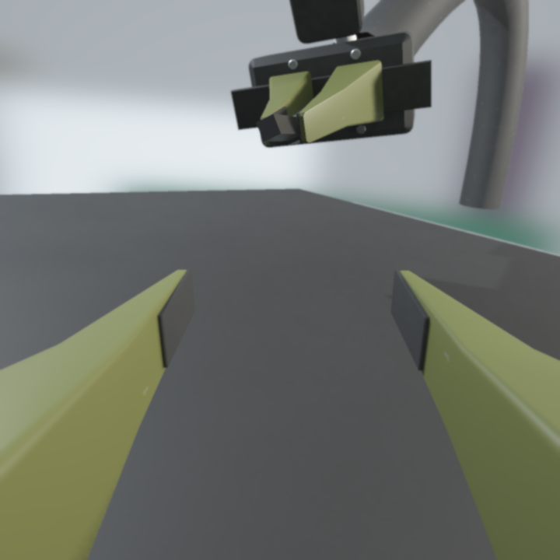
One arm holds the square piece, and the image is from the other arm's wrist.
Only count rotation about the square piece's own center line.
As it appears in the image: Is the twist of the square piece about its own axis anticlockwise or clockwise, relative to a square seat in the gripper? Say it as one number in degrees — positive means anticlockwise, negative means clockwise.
17.5

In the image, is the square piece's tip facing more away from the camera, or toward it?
Toward

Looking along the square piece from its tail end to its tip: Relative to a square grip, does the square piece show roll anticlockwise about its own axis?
No

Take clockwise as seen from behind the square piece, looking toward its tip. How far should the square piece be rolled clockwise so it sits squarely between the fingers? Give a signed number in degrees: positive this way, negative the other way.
-17.5

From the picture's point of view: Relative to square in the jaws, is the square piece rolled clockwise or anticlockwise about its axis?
Anticlockwise
